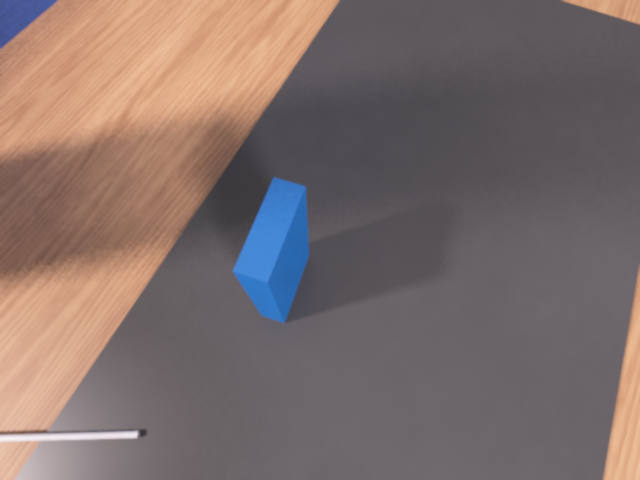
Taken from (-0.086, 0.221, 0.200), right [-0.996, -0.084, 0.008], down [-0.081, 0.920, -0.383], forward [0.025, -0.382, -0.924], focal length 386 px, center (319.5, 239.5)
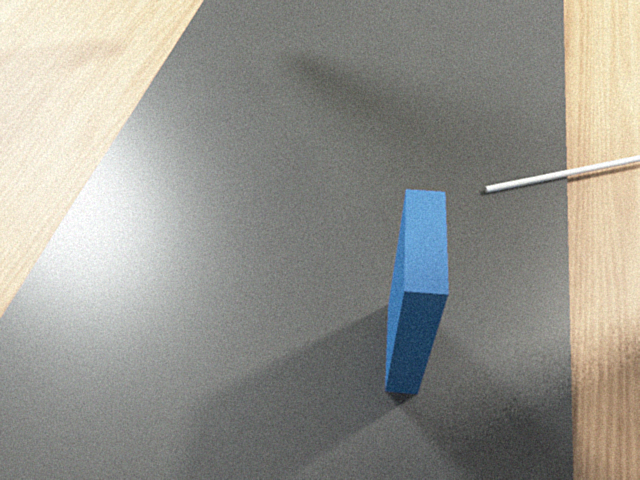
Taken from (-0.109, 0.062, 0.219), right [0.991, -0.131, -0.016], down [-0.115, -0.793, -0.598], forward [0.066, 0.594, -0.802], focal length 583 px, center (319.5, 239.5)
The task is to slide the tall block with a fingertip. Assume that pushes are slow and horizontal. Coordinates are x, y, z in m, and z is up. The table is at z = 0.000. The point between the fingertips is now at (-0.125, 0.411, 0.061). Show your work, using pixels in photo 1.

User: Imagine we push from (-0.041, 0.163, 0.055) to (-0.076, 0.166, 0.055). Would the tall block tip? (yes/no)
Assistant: Center of mass: (280, 261)
Path: (218, 237) to (303, 250)
The push is 0.055 m up, and the edge of the base is 0.007 m past the center of mass.
Tipping takes table friction over about 0.1, and most tables have more.
Answer: yes
